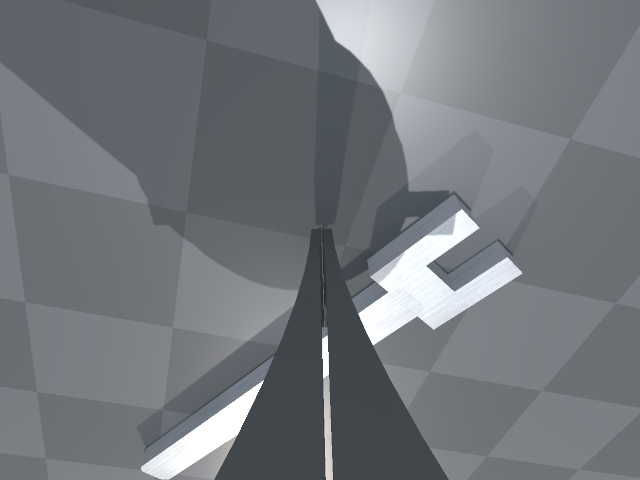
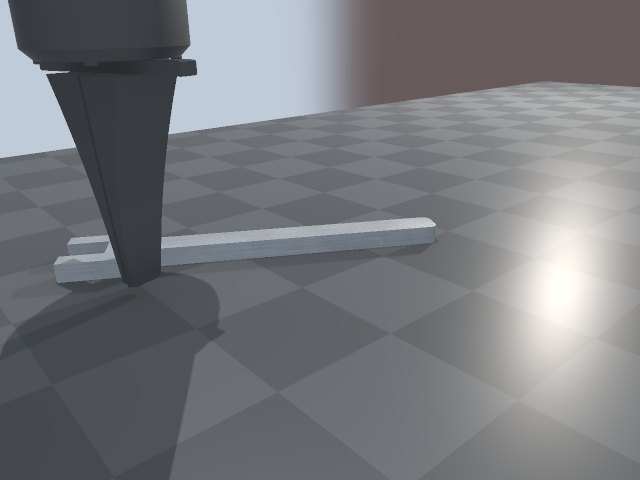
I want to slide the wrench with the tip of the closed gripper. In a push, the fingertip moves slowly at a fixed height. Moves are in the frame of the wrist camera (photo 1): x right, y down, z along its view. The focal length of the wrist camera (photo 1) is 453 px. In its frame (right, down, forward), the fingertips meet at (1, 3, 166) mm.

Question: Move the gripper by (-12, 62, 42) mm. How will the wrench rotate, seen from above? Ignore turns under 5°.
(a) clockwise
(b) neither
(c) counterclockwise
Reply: b
